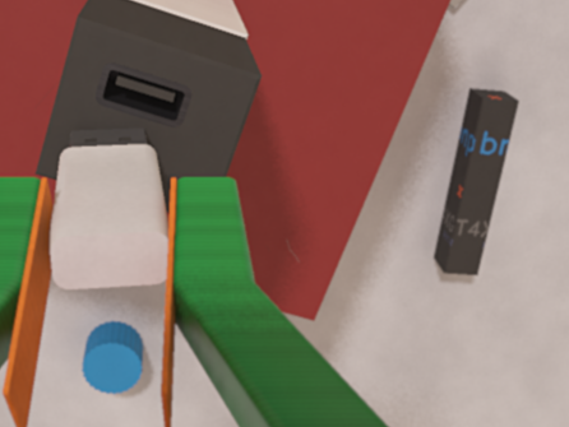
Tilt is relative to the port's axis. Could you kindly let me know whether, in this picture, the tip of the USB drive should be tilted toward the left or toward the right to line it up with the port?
The tip should be tilted toward the right.
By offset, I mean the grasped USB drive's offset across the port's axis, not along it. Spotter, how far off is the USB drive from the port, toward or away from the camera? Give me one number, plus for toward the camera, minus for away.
-8.6 mm
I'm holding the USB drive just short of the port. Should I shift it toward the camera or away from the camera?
I should shift it toward the camera.
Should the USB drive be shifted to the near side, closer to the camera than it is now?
Yes
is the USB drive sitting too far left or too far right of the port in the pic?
too far left
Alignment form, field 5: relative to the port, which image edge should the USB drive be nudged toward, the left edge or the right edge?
Right edge
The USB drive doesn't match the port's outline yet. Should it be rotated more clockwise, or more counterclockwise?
It should be rotated more clockwise.
